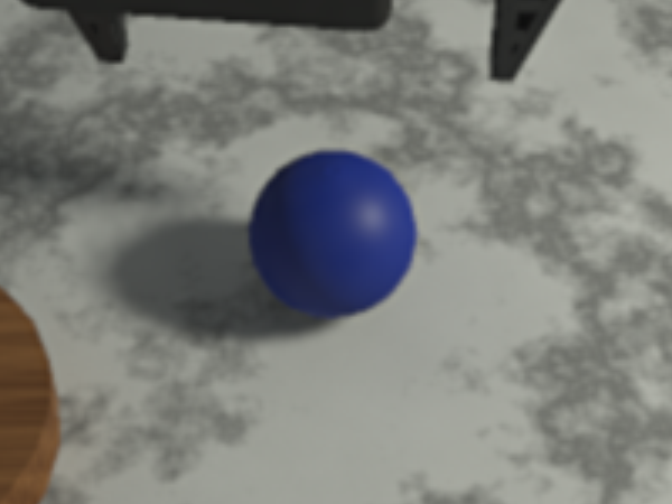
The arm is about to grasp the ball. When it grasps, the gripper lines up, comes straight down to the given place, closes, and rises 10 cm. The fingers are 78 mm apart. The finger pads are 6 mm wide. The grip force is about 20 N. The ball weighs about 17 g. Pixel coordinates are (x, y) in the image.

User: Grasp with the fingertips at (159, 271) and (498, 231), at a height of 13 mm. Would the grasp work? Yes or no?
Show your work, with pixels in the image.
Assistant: Way in: clear.
The fingers overlap it by 25 mm from their tips.
Width at the pads: 37 mm
Once gripped, the pads press on it head-on.
Weight: about 17 g
Center of mass: (333, 233), 1 mm horizontally from the middle of where it's gripped
The pads can hold that.
Answer: Yes
